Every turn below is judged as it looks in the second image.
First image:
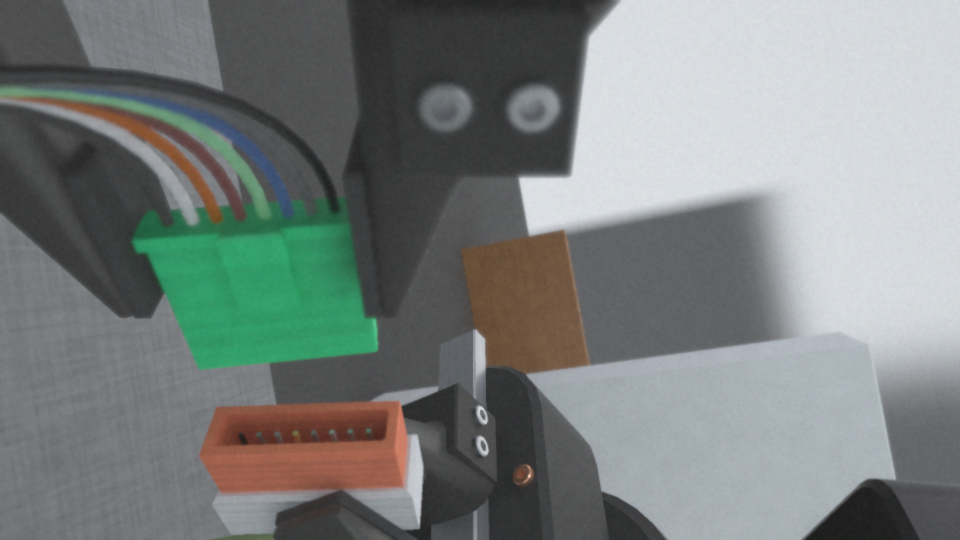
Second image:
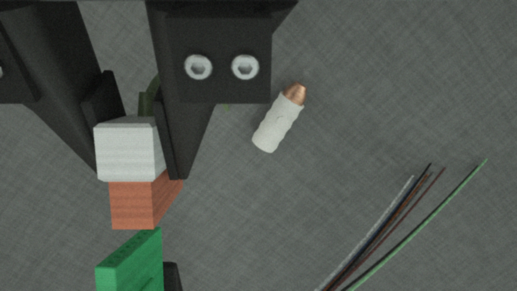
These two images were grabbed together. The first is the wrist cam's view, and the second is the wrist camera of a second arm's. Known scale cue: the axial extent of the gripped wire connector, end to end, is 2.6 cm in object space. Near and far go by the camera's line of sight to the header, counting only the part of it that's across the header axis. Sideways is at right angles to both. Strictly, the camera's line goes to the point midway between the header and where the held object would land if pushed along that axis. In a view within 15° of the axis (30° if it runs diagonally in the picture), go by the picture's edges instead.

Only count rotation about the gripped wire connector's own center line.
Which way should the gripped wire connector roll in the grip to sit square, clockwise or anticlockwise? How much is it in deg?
Anticlockwise, 7.8 deg
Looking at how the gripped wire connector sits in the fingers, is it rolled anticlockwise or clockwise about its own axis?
Clockwise
